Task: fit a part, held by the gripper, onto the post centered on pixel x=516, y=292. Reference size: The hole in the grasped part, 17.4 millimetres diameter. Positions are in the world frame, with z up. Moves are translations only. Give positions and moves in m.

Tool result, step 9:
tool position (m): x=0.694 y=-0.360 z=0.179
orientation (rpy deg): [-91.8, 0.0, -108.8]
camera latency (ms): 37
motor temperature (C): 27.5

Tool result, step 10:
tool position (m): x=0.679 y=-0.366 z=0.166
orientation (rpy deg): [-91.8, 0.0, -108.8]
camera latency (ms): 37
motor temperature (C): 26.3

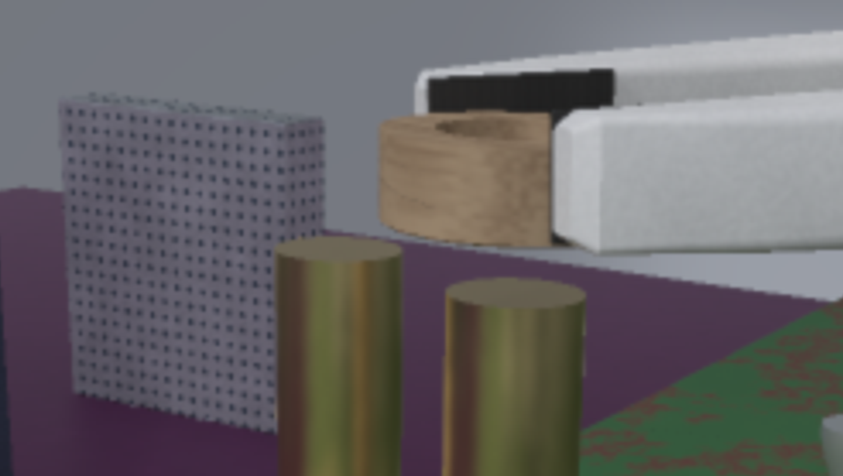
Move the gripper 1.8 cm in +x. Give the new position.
x=0.697 y=-0.366 z=0.166
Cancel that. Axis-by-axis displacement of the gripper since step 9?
x=-0.015 y=-0.006 z=-0.013
